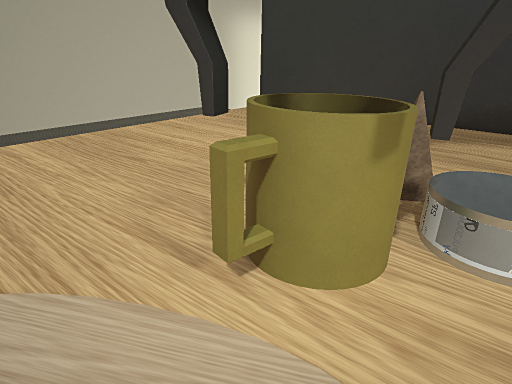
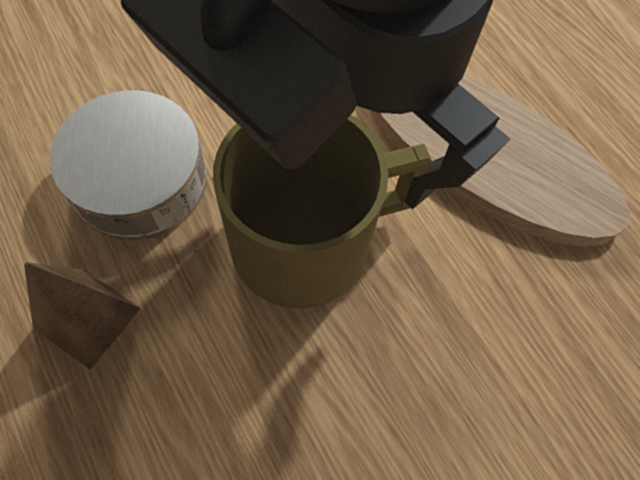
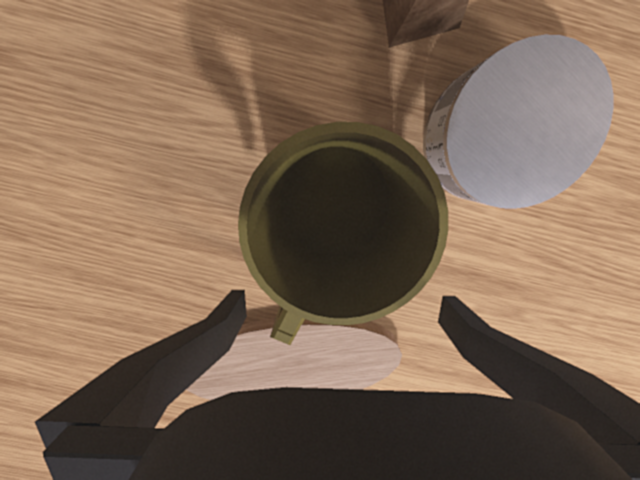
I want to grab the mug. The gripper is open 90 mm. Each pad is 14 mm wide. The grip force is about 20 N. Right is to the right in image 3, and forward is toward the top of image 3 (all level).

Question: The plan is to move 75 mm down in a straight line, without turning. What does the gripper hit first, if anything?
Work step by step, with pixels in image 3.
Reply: Path of the gripper's tip: (342, 306) to (335, 251)
Height above the table: 80 mm to 5 mm
After 60 mm, the body of the gripper hits the mug at (331, 317).
Answer: The mug
